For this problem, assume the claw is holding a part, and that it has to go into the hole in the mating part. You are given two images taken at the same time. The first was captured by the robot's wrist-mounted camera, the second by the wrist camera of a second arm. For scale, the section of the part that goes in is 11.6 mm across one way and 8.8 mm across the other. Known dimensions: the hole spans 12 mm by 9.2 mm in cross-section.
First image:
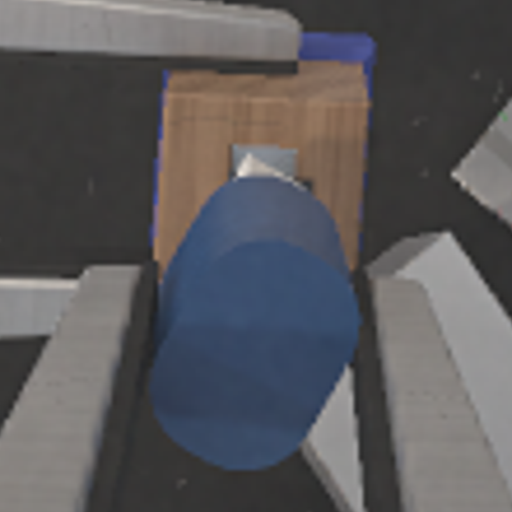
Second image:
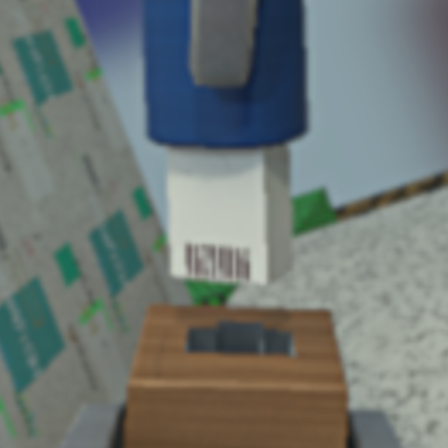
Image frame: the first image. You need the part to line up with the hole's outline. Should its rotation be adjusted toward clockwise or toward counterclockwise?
It should be adjusted toward counterclockwise.
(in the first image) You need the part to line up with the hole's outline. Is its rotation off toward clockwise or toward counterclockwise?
It's off toward clockwise.
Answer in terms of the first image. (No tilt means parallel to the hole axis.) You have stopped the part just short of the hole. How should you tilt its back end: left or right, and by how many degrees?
Left, 3°
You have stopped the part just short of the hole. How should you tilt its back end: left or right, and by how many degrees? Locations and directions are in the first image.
Left, 3°
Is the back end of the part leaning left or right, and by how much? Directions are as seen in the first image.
Right, 3°
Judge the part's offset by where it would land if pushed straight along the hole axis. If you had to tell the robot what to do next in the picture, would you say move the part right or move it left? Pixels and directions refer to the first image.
I'd say move it right.
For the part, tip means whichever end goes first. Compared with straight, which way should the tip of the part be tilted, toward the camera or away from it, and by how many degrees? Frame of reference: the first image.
Toward the camera, 5°
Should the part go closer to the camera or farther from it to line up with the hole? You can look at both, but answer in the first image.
Farther
